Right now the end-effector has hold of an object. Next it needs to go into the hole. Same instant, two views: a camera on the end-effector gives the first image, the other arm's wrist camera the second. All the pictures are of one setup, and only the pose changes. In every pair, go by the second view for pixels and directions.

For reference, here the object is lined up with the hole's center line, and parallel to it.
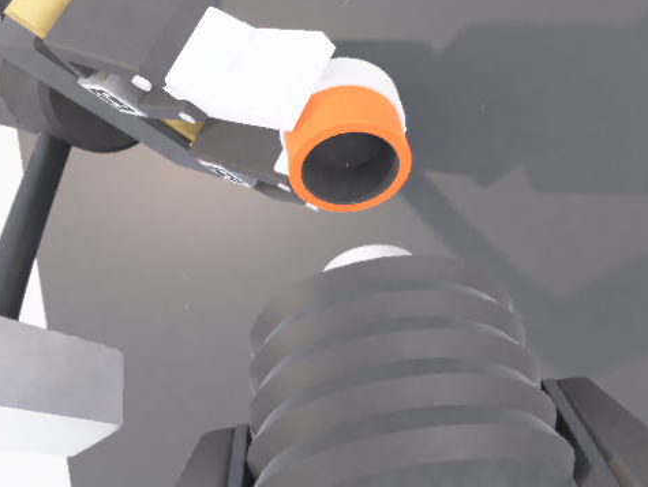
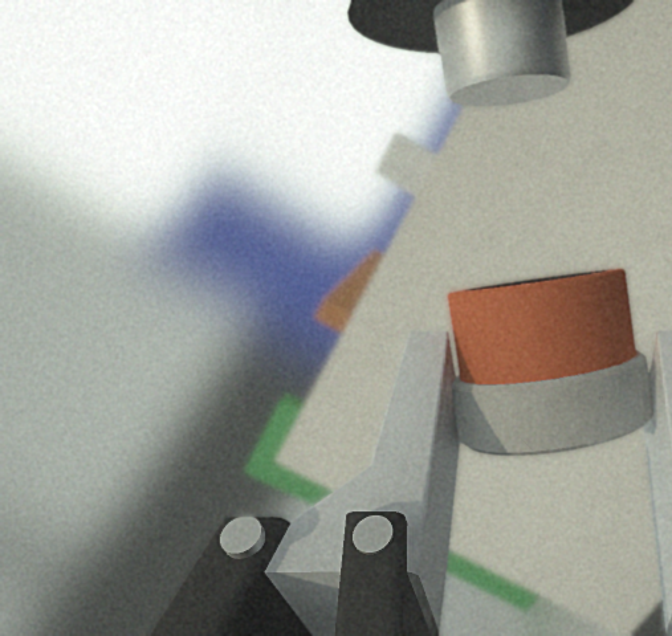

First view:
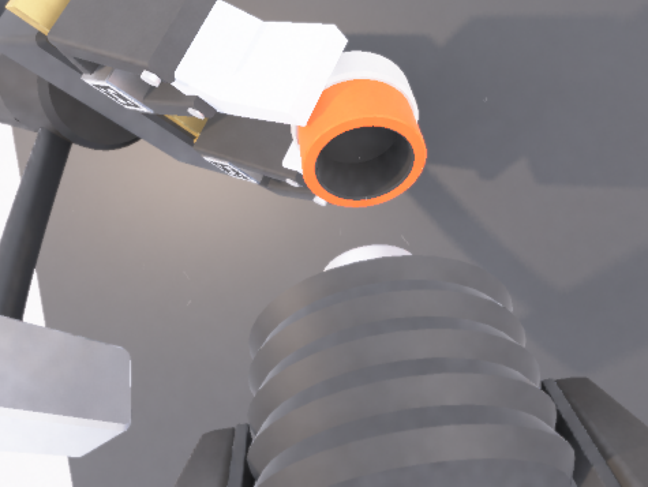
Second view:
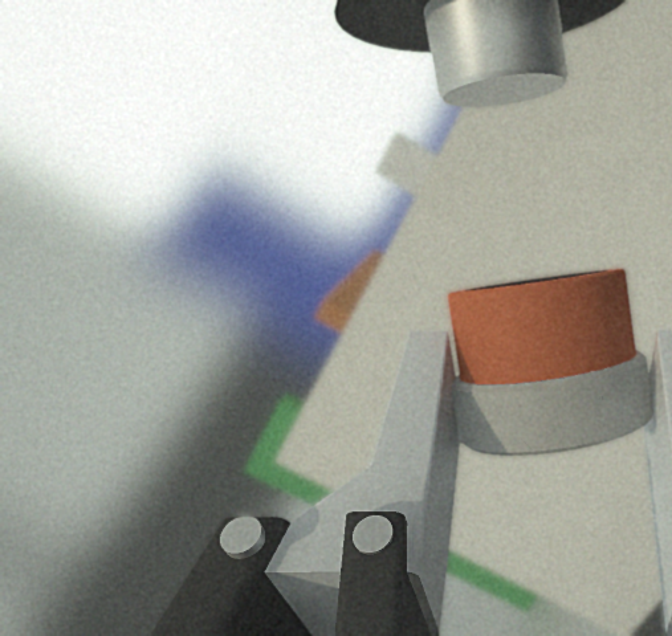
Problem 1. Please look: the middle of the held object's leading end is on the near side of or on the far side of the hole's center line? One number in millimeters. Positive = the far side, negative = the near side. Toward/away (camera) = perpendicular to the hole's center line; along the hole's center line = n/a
-3.9

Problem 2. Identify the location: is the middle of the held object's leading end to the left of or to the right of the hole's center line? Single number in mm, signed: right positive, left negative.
-0.8

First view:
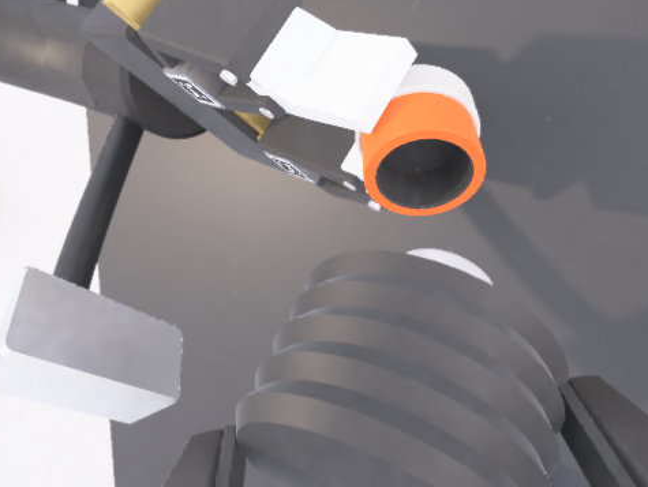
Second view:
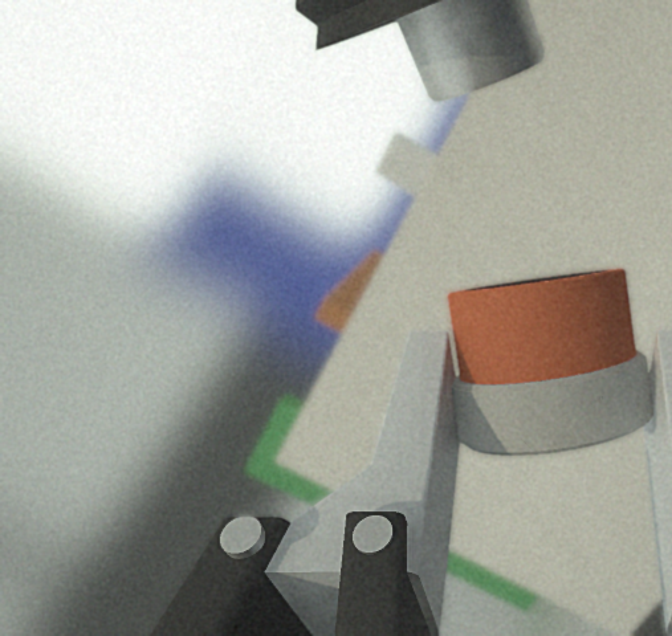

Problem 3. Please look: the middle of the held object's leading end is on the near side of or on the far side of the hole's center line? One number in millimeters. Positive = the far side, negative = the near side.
1.4

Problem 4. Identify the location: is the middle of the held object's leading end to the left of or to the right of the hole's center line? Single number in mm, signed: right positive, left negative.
-2.9

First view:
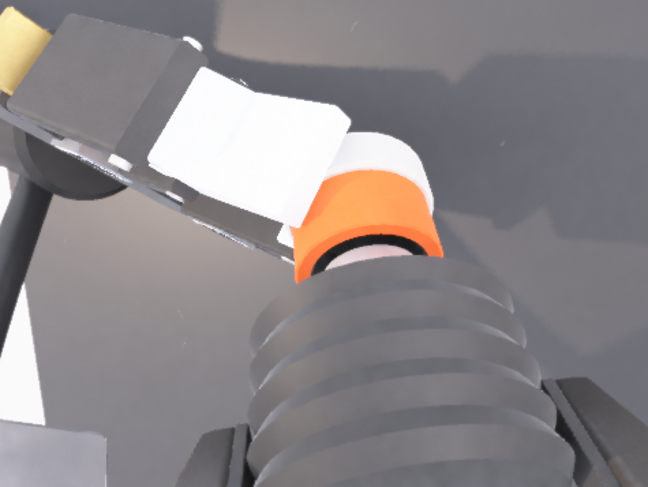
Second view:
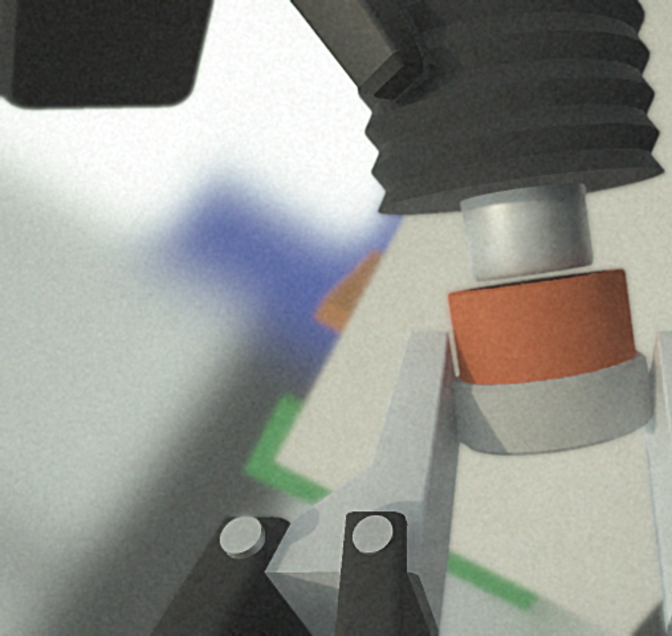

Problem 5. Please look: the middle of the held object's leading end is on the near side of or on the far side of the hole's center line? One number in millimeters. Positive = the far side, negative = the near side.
0.1

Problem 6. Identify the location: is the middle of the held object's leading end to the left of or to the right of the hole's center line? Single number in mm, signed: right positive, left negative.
-0.2
